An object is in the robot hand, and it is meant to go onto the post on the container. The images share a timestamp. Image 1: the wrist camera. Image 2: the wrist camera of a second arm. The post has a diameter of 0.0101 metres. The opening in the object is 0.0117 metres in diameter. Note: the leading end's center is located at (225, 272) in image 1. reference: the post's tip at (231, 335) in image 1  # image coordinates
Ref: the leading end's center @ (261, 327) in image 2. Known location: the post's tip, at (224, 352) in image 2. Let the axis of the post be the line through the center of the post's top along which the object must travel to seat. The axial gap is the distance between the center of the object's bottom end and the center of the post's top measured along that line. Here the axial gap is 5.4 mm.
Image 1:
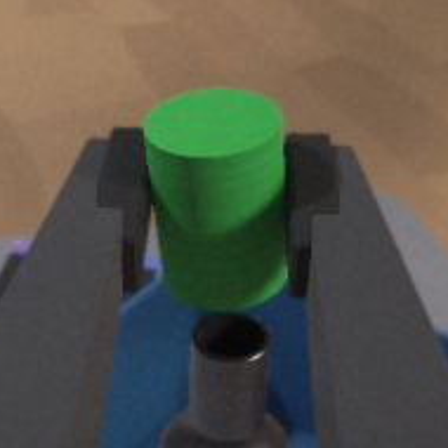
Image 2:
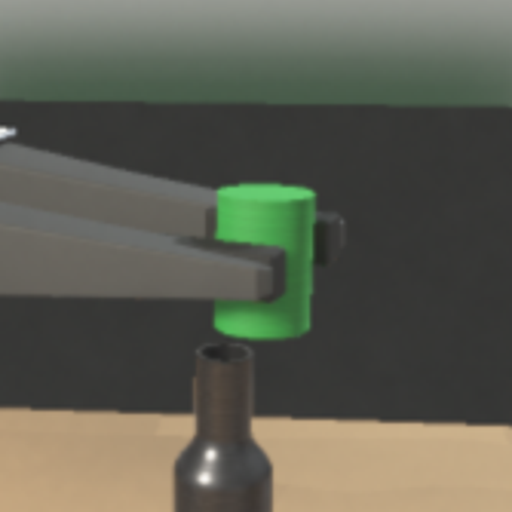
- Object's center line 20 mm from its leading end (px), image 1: (214, 143)
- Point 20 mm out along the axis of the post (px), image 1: (238, 208)
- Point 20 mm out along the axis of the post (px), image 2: (226, 241)
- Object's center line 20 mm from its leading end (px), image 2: (265, 211)
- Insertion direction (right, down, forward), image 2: [0.01, 0.93, 0.37]
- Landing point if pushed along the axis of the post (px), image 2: (260, 357)
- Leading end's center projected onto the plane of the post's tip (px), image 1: (223, 303)
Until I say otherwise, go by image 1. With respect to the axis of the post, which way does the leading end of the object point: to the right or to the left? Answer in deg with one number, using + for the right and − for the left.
6
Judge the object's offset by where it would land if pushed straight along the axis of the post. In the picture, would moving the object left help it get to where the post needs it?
No
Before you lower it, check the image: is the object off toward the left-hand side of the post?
Yes
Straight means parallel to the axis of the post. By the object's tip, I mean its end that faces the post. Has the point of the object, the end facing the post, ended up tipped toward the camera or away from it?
Away from it
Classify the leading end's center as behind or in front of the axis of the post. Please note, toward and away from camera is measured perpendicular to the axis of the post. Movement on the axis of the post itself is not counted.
Behind
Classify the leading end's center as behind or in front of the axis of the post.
Behind
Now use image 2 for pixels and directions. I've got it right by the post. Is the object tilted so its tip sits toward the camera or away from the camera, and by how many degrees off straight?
Tip toward the camera, 6°
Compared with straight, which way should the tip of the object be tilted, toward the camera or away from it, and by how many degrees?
Away from the camera, 6°
